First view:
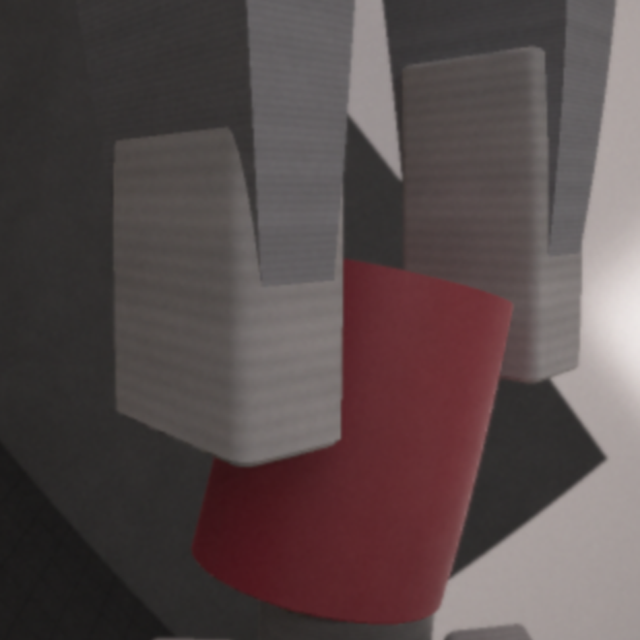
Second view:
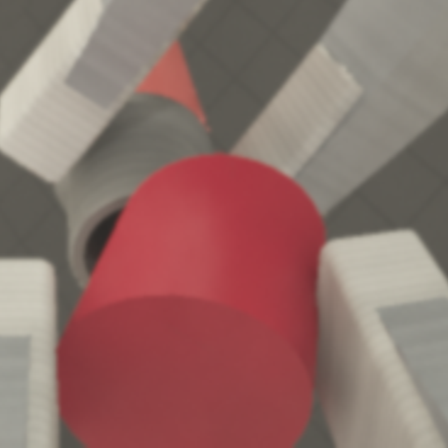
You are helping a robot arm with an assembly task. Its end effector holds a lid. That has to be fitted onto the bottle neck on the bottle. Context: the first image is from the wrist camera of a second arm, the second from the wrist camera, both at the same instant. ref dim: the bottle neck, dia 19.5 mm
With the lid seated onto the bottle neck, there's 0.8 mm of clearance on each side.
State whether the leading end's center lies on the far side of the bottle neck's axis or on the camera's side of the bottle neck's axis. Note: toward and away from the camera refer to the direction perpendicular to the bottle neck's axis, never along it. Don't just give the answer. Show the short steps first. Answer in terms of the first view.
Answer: The first view: leading end at (316, 577), bottle neck at (348, 577)
The second view: leading end at (222, 241), bottle neck at (147, 254)
Let g be the gap along the axis, d the offset away from the first view's camera, and s the offset to the right in the first view
s ≈ -3.3 mm
In the first view it looks 0.0 mm out along the axis: 0.89 g + 0.45 d + 0.01 s = 0.0
In the second view it looks 9.1 mm across the axis (right is positive): -0.78 d - 0.62 s = 9.1
Solving: g = 4.6 mm, d = -9.0 mm
So: Camera's side
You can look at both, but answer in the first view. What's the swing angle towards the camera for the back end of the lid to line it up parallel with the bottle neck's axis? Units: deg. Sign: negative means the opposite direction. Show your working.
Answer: If it were straight, the lid would be seen about 63° from end-on
It's seen about 74° from end-on
Its back end leans 74 - 63 = 11° away from the camera, so its leading end points towards the camera
So: 11
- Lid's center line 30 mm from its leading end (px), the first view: (387, 281)
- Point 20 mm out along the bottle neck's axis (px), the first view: (353, 405)
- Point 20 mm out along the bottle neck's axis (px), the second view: (161, 349)
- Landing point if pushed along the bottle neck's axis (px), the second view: (216, 222)
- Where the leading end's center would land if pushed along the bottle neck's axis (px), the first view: (314, 616)
